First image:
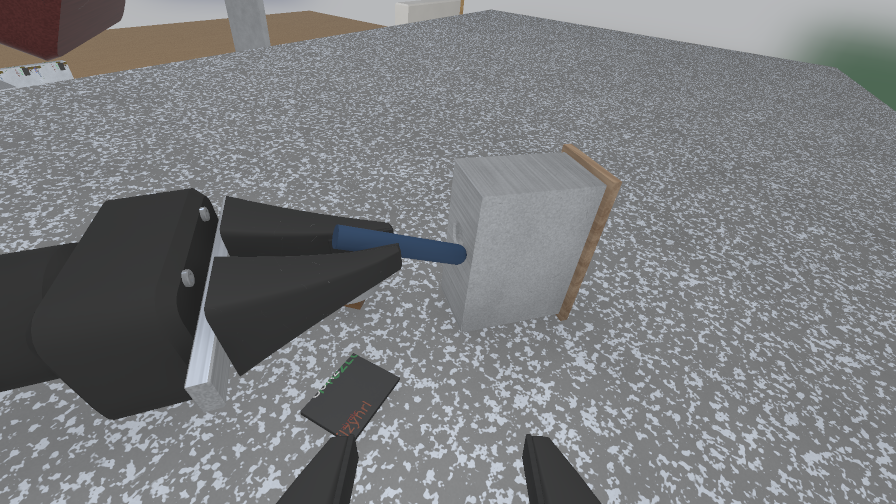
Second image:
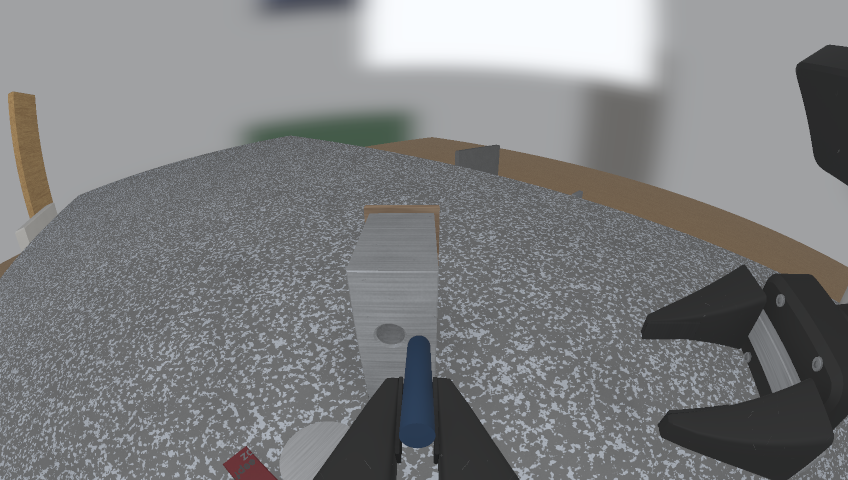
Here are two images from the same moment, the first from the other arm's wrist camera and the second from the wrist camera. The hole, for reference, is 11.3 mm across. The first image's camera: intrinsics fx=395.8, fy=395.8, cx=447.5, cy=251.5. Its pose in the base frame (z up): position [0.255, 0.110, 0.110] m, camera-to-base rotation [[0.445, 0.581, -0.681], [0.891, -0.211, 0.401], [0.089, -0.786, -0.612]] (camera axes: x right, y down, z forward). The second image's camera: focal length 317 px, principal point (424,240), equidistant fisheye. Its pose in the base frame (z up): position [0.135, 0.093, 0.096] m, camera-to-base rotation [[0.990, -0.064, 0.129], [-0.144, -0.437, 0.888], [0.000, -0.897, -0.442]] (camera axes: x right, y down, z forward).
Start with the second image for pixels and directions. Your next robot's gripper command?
Swing the gripped object's tail end 18.7° away from the viewer, pivoting on its leading end. Shift the gripped object 11 mm to the left and 1 mm toward the viewer. Then push it straight in.
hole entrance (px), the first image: (457,235)
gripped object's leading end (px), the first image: (465,255)
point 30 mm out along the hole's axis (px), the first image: (389,243)
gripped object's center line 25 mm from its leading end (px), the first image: (410,247)
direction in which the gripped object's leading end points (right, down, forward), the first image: [0.87, 0.13, 0.48]
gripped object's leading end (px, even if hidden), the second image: (418,341)
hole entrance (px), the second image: (390,336)
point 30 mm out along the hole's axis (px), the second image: (382,398)
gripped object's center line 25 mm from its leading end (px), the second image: (418,375)
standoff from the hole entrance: 0 mm
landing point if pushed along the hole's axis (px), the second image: (418,340)
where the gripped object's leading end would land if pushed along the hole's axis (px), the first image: (466,255)
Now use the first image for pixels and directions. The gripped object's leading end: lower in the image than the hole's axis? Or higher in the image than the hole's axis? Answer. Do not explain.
lower
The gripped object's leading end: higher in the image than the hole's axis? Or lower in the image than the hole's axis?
lower
